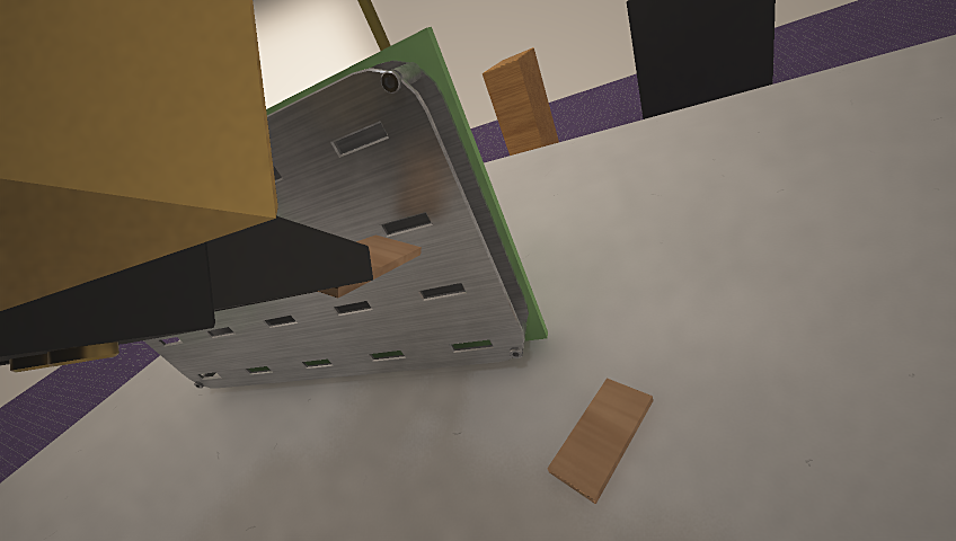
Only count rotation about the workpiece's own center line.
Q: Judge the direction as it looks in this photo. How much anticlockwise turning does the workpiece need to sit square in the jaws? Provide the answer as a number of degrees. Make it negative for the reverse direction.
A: +26.3
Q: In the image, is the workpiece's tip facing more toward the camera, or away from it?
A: away
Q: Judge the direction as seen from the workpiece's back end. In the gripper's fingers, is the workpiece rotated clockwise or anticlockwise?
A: clockwise
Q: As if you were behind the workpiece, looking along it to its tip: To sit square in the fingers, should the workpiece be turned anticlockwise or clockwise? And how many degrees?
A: 26.3° anticlockwise
